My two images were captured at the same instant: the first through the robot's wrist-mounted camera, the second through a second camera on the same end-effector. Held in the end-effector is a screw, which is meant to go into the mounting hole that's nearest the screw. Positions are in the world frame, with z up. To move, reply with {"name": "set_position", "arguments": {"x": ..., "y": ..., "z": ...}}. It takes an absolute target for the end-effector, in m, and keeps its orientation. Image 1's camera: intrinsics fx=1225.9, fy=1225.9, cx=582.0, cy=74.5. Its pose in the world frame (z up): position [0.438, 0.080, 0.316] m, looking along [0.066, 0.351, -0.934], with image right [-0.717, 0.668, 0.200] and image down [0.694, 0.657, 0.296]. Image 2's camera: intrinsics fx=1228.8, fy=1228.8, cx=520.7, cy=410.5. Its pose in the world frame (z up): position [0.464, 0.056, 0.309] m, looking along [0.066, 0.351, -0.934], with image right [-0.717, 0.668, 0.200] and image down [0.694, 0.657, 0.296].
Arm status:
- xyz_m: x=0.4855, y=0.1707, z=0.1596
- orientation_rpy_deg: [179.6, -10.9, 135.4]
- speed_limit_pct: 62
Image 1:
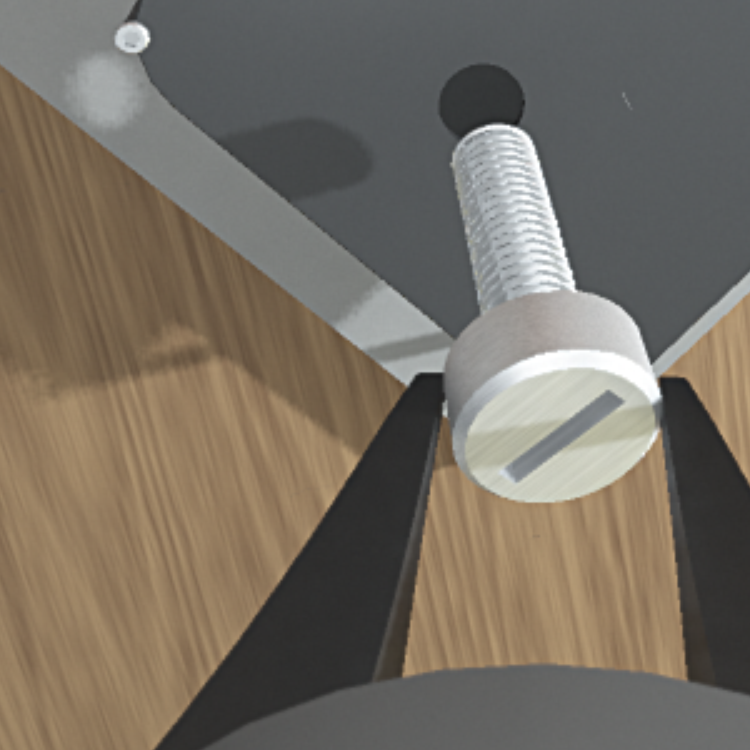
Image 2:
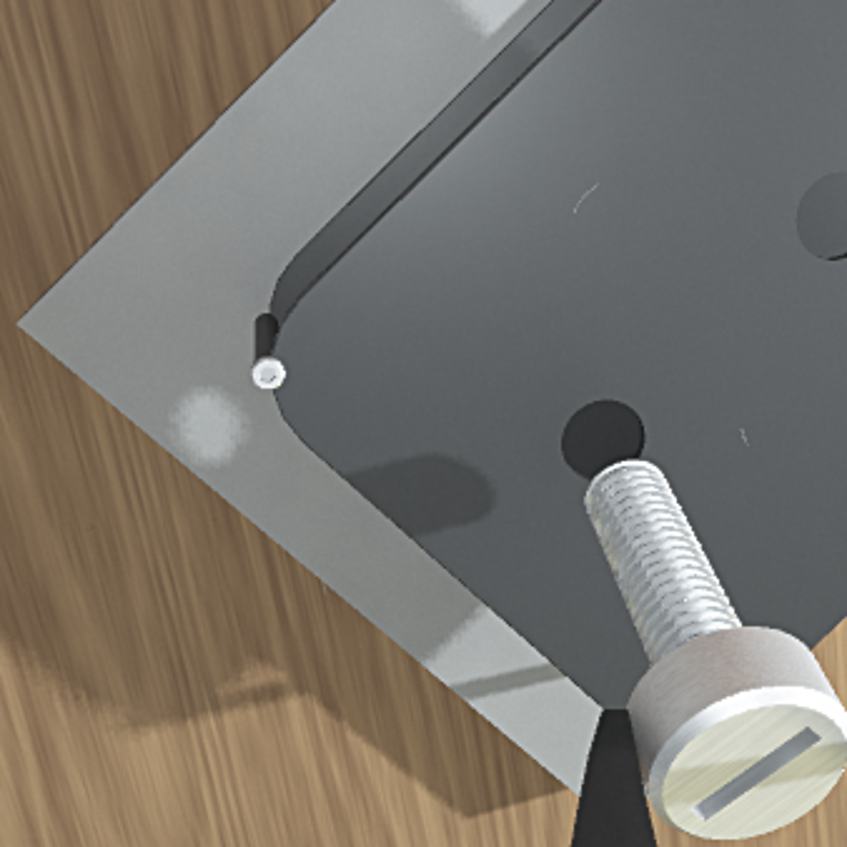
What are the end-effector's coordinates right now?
x=0.4855, y=0.1707, z=0.1596
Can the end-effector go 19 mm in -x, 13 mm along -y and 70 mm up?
{"name": "set_position", "arguments": {"x": 0.4665, "y": 0.1577, "z": 0.2296}}
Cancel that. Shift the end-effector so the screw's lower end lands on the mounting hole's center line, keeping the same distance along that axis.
{"name": "set_position", "arguments": {"x": 0.4822, "y": 0.1668, "z": 0.1596}}
